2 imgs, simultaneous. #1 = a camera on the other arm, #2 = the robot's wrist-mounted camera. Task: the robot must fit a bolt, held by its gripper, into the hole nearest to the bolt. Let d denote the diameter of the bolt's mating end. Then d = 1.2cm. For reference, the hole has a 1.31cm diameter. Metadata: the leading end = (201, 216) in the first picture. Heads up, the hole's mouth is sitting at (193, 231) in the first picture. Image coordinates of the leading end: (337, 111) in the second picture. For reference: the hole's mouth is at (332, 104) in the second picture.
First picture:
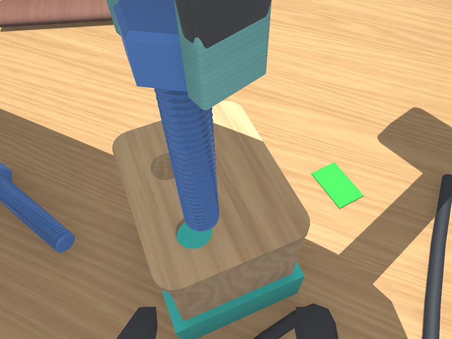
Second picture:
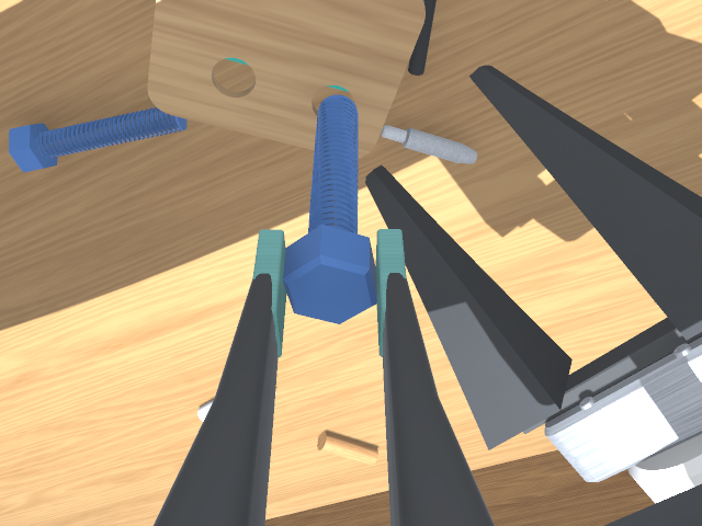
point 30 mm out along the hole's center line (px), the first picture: (183, 185)
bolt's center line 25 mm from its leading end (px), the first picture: (195, 172)
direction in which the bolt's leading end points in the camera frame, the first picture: [0.02, 0.59, 0.81]
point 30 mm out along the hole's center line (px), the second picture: (331, 162)
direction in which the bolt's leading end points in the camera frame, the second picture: [0.01, -0.69, 0.72]
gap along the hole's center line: 9.5 mm
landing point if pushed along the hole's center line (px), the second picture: (338, 94)
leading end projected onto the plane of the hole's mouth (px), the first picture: (204, 229)

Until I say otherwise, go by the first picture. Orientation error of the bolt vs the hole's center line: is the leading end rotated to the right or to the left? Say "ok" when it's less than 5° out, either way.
ok

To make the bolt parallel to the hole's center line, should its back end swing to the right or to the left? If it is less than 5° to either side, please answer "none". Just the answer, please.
none

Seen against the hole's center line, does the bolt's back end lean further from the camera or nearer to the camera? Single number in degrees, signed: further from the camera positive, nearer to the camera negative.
1
